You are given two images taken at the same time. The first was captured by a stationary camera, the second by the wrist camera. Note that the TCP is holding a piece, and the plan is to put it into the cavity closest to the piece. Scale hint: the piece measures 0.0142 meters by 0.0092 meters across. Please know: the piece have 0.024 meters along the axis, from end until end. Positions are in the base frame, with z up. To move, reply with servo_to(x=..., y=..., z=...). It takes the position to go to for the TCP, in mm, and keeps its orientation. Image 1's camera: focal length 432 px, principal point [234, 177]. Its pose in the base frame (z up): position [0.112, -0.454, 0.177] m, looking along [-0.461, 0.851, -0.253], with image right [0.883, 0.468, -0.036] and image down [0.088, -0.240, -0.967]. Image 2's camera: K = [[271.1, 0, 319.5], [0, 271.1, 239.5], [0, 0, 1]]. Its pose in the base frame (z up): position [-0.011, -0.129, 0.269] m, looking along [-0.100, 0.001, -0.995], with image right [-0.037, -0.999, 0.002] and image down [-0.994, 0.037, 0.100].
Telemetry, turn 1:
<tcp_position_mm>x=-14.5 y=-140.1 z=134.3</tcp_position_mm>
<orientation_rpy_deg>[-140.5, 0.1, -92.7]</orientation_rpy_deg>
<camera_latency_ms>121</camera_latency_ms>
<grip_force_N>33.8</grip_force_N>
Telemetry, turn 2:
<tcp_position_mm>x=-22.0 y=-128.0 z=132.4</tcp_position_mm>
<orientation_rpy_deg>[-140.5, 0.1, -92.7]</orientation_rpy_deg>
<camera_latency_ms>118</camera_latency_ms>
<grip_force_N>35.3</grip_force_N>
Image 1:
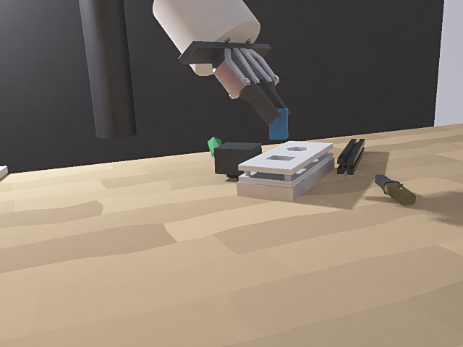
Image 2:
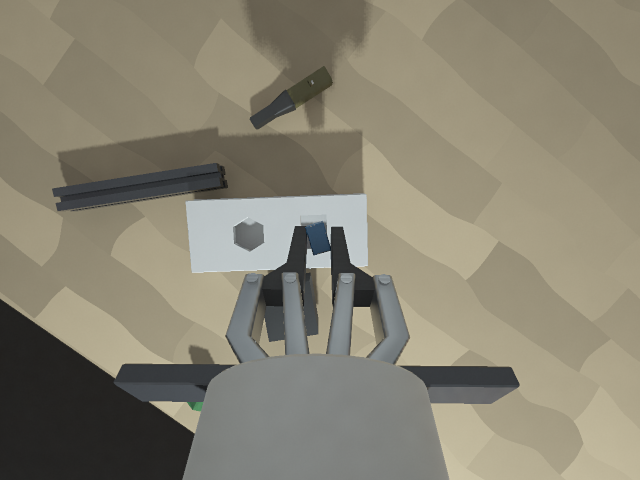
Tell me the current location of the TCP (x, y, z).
x=-22.0 y=-128.0 z=132.4
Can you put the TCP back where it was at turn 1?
servo_to(x=-14.5, y=-140.1, z=134.3)
